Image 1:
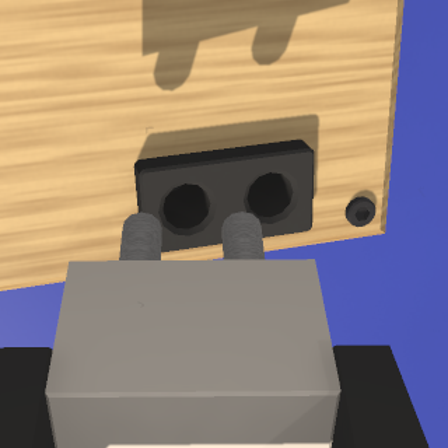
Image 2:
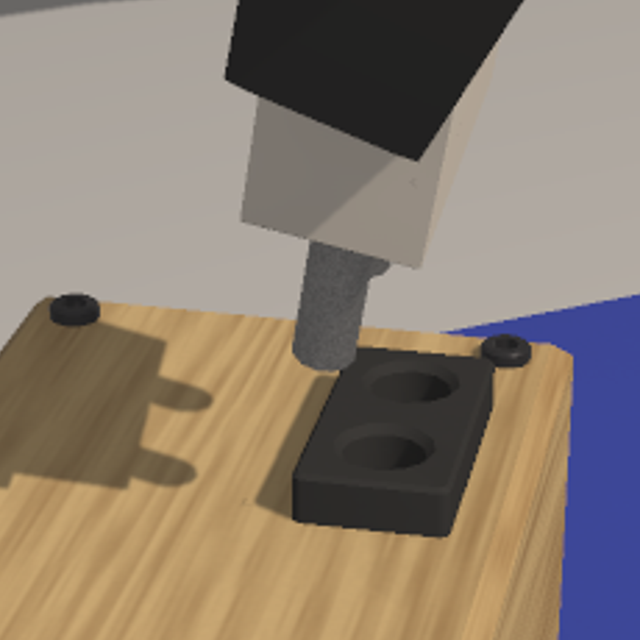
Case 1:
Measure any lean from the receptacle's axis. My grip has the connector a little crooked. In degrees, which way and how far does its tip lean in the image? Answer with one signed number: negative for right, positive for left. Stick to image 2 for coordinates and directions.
8°

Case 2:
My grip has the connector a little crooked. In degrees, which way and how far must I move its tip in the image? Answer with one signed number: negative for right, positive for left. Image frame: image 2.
-8°

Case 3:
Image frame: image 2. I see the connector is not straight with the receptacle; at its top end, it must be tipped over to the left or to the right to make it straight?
It must be tipped to the left.

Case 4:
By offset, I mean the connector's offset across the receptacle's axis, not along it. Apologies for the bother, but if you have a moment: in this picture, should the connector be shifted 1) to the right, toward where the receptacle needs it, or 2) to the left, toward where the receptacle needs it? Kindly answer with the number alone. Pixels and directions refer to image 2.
1

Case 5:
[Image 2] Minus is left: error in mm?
-4.5 mm

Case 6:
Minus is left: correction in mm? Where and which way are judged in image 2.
4.5 mm

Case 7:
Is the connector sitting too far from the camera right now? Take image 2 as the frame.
No

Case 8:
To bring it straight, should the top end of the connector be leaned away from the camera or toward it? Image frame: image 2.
Lean it 15 degrees away from the camera.
